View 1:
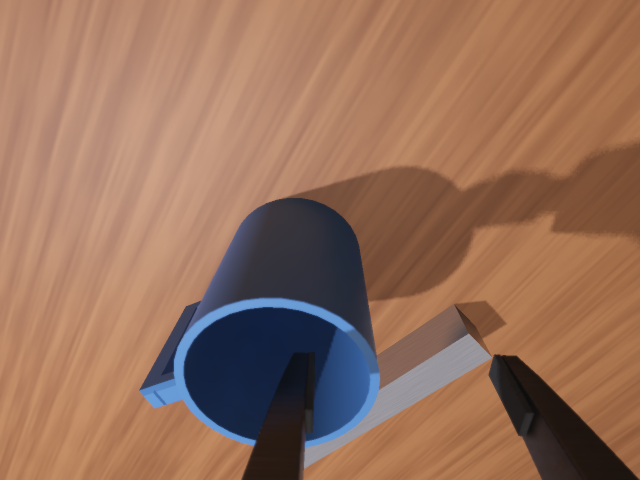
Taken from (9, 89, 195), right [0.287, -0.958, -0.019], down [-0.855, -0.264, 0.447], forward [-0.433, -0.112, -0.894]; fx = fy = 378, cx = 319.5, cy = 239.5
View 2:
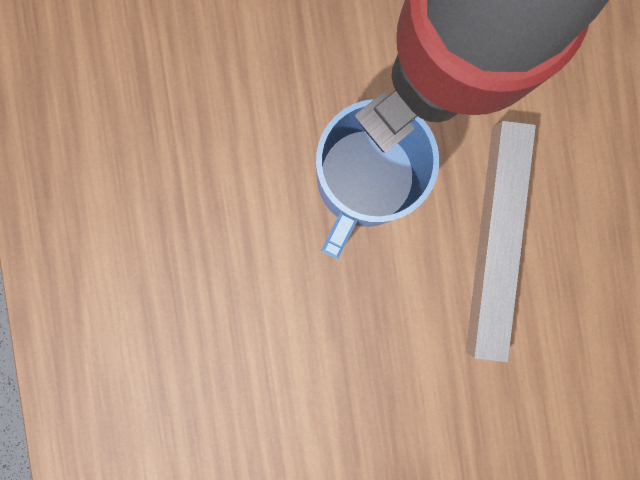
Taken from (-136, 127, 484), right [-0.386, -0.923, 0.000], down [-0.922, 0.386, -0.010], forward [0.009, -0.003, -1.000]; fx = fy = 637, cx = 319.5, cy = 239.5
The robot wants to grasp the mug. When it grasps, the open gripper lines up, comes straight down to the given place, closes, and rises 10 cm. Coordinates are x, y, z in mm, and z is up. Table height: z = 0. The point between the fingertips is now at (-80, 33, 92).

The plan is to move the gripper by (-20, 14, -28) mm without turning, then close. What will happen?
It's held firmly, and lifts cleanly.

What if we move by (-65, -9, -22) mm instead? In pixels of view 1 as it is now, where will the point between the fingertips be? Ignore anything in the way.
(361, 428)

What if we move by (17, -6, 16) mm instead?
(451, 367)

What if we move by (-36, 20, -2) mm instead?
(321, 412)

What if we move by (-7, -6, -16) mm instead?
(404, 349)

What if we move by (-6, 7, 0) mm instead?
(379, 369)

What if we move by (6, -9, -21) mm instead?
(419, 319)

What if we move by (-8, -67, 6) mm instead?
(564, 429)

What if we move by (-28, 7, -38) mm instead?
(353, 342)
